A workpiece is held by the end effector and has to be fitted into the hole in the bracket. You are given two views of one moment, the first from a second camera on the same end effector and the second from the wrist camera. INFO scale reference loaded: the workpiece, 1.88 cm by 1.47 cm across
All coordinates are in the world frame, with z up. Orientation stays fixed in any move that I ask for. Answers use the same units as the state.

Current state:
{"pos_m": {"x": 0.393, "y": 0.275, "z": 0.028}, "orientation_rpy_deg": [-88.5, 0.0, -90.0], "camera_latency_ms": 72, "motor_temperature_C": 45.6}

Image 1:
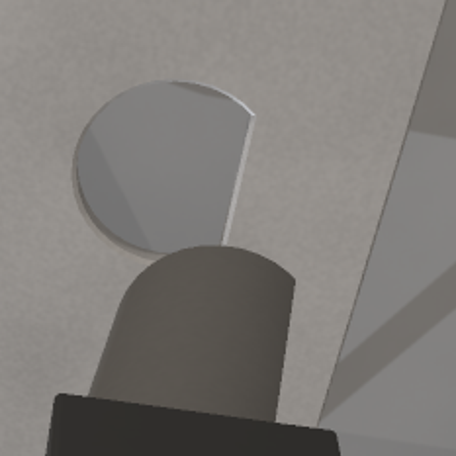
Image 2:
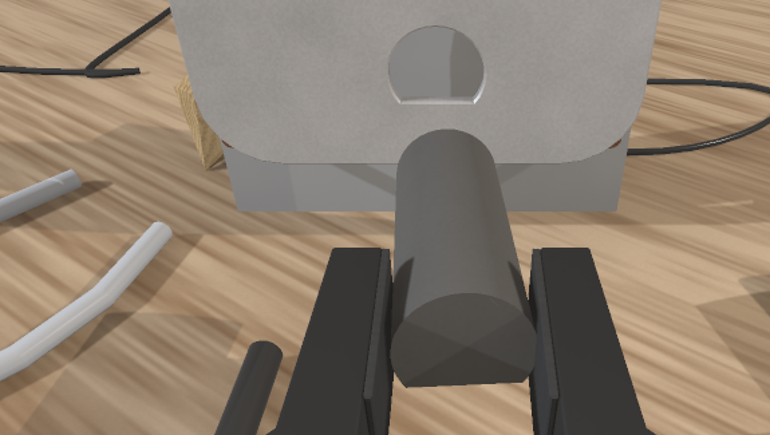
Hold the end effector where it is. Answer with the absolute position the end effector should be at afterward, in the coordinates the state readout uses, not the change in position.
{"x": 0.393, "y": 0.275, "z": 0.028}
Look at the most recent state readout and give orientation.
[-88.5, 0.0, -90.0]
